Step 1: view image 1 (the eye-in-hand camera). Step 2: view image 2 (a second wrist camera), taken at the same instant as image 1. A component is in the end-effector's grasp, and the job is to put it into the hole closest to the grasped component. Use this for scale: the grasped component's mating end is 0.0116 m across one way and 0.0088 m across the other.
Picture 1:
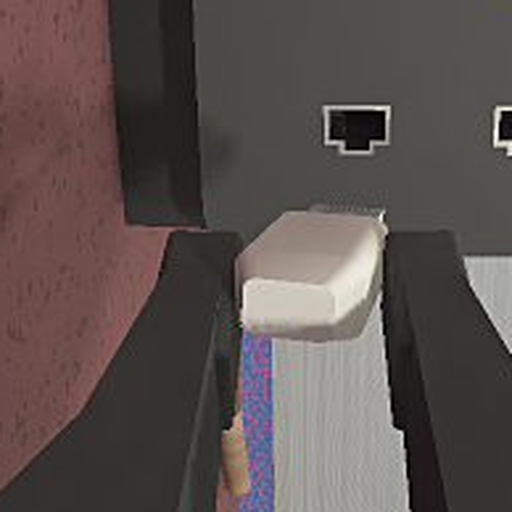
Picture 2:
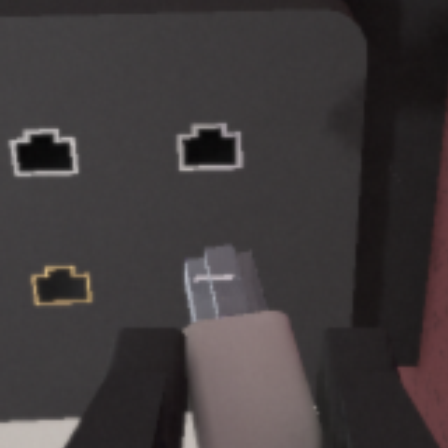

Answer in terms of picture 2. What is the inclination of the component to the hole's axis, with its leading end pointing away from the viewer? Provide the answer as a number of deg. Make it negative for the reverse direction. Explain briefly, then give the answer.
Leading end at (218, 267)
30 mm back along its center line: (253, 418)
If it were straight, that would be at (223, 390)
The difference has a component of 36.0 px away from the viewer
At about 5.26 px/mm, that's 36.0 / 5.26 = 6.8 mm
Its rear end leans asin(6.8 / 30) = 13° that way, so its leading end points toward the viewer
Answer: -13

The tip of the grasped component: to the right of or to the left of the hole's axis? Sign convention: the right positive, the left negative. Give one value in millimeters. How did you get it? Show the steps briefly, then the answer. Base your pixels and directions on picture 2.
Leading end at (218, 267), hole at (210, 151)
Gap along the axis ≈ 46.0 mm
Pushed straight in, it lands at (212, 149)
Its miss has a component of 3.0 px to the right
Scale that way ≈ 4.45 px/mm
Offset = 3.0 / 4.45 = 0.7 mm
Answer: 0.7

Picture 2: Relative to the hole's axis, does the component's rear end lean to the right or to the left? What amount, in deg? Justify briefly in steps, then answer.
Leading end at (218, 267)
30 mm back along its center line: (253, 418)
If it were straight, that would be at (223, 390)
The difference has a component of 29.8 px to the right
At about 6.95 px/mm, that's 29.8 / 6.95 = 4.3 mm
Its rear end leans asin(4.3 / 30) = 8° that way, so its leading end points to the left
Answer: Right, 8 degrees
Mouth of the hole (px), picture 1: (356, 125)
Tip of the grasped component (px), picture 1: (348, 225)
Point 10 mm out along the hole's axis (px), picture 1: (356, 142)
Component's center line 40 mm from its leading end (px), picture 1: (294, 301)
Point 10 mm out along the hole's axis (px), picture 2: (210, 172)
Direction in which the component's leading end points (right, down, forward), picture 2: [-0.21, -0.62, 0.76]
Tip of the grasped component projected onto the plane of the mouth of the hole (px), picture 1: (353, 126)
